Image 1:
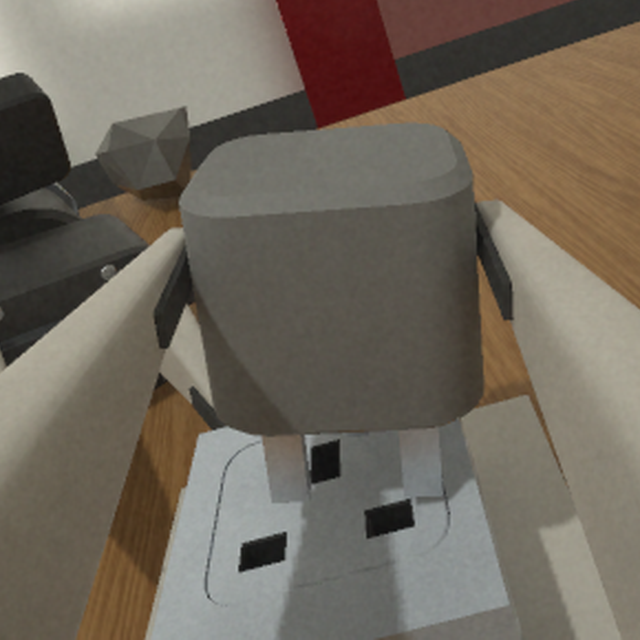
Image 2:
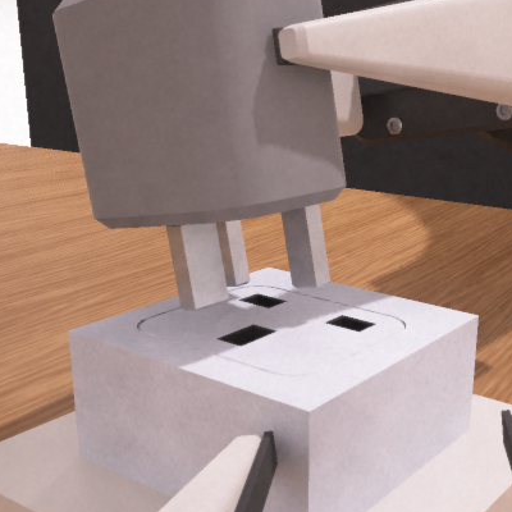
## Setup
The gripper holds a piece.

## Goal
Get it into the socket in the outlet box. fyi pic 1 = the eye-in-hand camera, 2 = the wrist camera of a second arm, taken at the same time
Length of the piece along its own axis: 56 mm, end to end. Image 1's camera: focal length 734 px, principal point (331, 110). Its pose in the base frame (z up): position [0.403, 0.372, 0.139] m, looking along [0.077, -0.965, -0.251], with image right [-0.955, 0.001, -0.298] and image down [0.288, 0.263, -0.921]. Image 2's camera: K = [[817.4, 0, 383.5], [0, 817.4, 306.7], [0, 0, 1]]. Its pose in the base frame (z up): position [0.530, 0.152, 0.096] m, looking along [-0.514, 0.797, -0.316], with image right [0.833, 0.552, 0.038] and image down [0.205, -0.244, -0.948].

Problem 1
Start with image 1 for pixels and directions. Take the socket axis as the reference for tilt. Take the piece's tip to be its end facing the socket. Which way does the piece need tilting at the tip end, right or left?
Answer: Right
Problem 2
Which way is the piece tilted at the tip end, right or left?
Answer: Left
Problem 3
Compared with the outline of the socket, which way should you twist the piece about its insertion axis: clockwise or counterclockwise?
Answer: Twist it counterclockwise.
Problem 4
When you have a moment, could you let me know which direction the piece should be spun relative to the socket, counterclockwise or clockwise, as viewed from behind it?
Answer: Counterclockwise
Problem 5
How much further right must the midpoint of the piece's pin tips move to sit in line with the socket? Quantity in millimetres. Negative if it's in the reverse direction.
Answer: -7.9
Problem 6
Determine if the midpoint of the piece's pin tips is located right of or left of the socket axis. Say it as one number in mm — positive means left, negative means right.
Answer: -7.9
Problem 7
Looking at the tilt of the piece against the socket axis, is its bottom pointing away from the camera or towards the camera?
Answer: Away
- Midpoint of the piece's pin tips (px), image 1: (358, 452)
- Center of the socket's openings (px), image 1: (325, 491)
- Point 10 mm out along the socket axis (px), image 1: (308, 446)
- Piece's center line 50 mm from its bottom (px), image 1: (329, 192)
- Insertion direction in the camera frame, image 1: [0.30, 0.92, 0.25]
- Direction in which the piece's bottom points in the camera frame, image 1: [0.10, 0.96, 0.26]
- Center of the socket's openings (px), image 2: (274, 324)
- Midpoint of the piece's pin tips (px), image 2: (235, 296)
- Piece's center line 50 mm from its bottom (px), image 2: (189, 22)
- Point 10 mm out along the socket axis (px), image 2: (273, 273)
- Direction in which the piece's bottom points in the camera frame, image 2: [0.13, 0.97, 0.21]
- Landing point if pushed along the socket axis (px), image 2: (236, 318)
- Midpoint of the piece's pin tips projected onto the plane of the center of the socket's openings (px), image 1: (365, 471)
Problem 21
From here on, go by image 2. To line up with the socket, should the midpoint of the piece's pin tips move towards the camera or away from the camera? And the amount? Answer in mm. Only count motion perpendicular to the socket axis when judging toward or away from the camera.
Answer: Towards, 3.4 mm
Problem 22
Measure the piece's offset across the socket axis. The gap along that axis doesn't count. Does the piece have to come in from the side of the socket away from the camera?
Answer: Yes
